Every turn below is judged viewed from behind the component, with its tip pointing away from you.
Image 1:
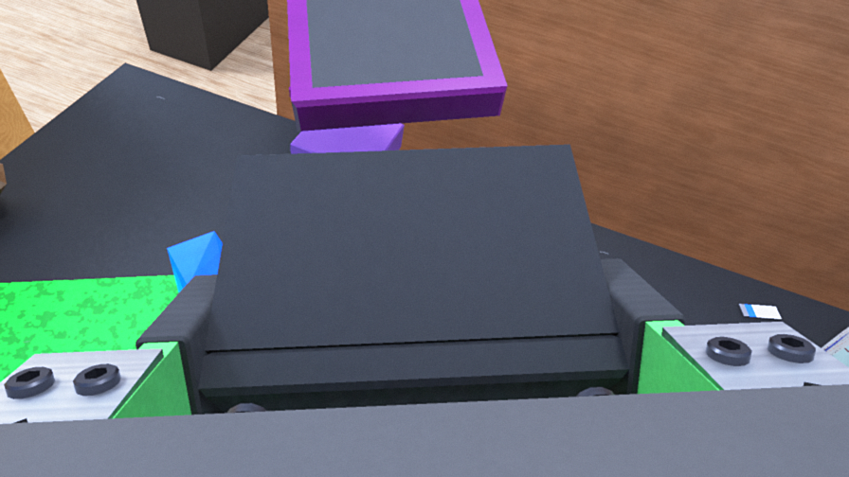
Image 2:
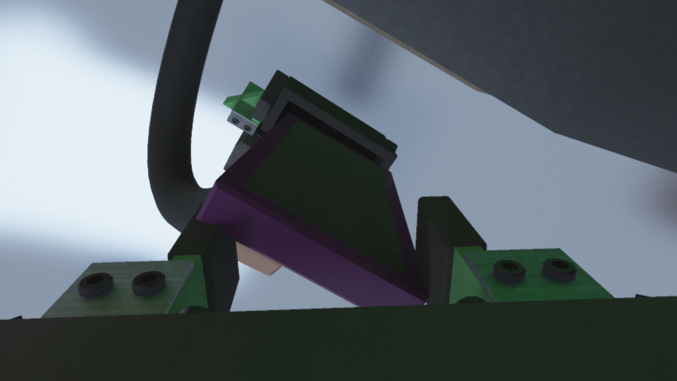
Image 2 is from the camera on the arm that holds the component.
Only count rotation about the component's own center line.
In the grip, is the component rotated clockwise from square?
Yes
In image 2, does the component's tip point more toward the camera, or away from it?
Away
